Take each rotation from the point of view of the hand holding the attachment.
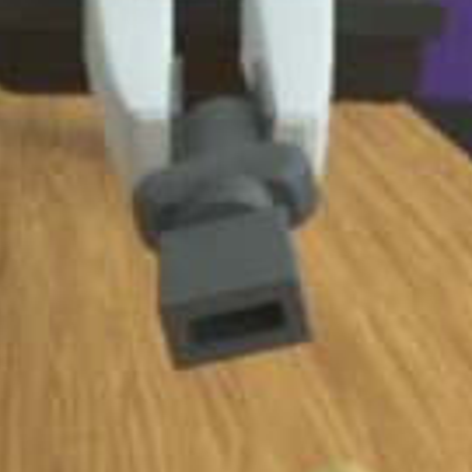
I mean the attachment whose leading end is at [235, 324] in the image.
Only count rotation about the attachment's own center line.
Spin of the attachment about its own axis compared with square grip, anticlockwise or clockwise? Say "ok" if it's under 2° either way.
clockwise
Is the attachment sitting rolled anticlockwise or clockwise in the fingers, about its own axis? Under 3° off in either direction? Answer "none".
clockwise
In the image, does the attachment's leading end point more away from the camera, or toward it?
toward
